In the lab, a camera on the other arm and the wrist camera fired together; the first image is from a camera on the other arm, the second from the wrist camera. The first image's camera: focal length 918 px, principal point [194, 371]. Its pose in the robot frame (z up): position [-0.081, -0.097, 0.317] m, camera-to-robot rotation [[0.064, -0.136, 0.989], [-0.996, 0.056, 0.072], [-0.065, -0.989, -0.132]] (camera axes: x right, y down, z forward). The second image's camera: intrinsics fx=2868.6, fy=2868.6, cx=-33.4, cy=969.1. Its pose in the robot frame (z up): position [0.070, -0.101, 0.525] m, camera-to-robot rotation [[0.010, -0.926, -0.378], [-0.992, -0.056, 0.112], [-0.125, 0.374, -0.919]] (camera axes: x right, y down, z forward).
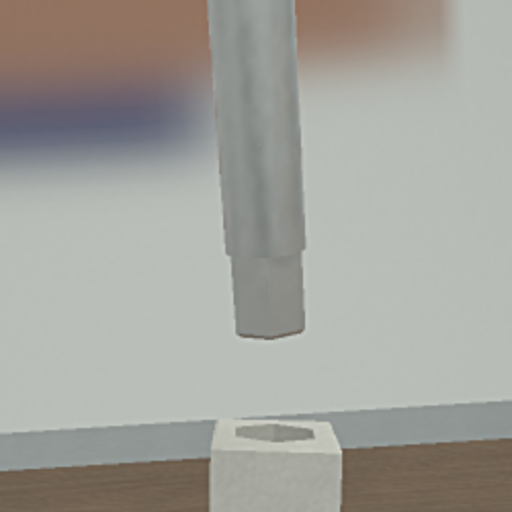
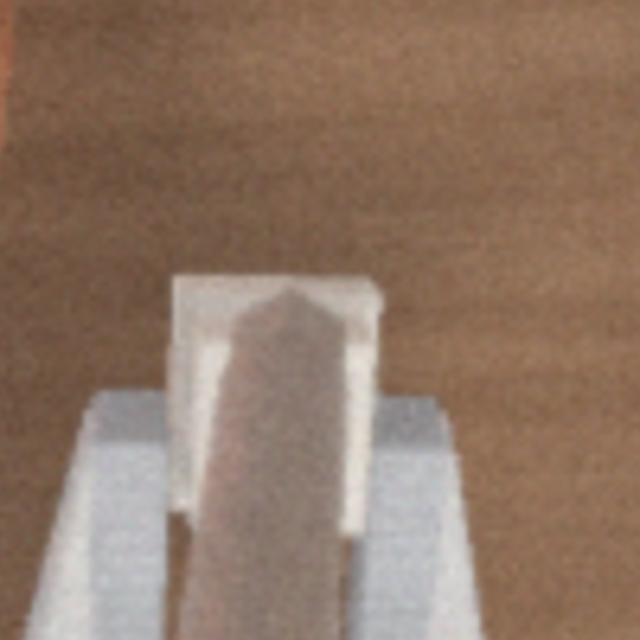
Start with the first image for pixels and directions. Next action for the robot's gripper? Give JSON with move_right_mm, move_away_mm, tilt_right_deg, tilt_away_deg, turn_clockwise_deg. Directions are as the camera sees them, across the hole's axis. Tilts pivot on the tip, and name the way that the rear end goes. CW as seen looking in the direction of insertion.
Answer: {"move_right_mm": 0.8, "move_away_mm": -9.3, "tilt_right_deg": 5, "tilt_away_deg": 10, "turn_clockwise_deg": 0}
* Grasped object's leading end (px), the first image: [270, 330]
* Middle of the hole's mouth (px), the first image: [274, 432]
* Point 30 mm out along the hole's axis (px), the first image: [282, 165]
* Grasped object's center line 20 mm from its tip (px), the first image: [260, 165]
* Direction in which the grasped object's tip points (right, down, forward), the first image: [0.08, 0.95, 0.30]
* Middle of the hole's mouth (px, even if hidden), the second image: [282, 438]
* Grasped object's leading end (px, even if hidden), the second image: [288, 346]
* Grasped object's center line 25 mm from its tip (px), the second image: [275, 474]
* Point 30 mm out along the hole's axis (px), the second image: [307, 530]
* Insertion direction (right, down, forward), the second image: [0.04, -0.39, 0.92]
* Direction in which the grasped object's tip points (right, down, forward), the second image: [0.13, -0.53, 0.84]
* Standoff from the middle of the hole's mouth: 10.8 mm
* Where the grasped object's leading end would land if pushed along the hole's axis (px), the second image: [280, 321]
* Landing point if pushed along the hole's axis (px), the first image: [268, 416]
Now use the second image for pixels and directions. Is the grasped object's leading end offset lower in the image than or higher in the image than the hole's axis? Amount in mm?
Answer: Higher, 9.3 mm
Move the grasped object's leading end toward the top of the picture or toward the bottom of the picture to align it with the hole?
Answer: Down
